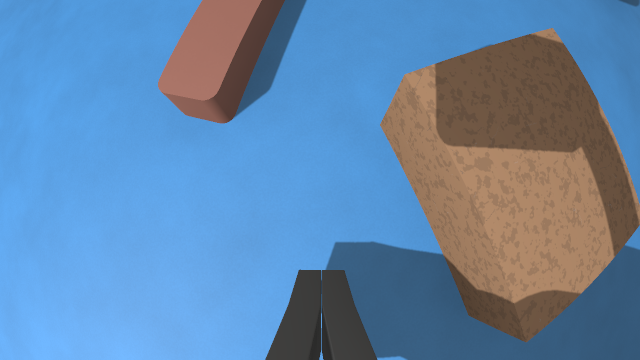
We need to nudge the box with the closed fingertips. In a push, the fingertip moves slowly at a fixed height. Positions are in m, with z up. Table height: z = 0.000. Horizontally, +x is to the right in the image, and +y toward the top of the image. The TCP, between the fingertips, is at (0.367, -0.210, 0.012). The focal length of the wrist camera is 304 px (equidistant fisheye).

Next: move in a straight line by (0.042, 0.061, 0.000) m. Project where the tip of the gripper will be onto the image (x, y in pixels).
(430, 126)

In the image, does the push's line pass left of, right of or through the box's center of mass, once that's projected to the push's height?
Left of it

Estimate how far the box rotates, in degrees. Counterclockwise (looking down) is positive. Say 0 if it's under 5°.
-20

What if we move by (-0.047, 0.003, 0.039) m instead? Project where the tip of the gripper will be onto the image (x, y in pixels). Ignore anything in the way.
(132, 297)

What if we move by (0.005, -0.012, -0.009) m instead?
(335, 321)

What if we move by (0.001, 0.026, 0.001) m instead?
(324, 220)

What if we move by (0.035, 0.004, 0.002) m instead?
(421, 281)
